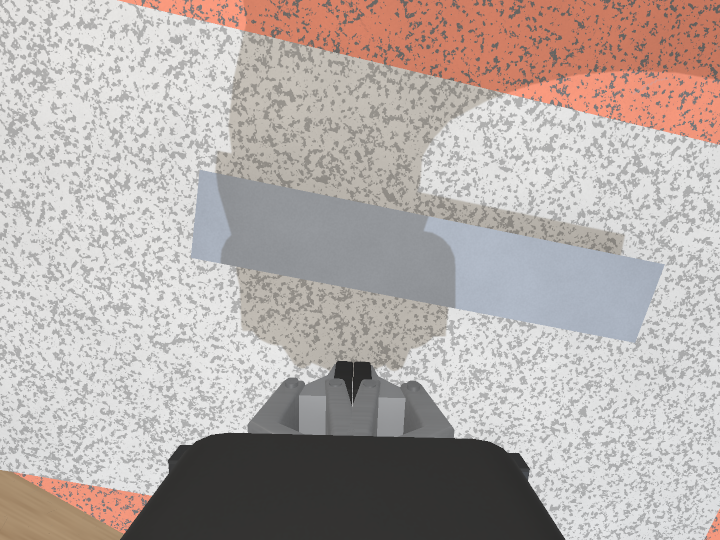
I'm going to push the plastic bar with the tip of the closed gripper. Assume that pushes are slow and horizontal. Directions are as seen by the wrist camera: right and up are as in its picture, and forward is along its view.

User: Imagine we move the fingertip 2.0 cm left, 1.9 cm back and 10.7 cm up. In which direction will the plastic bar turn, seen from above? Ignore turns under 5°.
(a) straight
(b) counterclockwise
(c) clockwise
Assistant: c
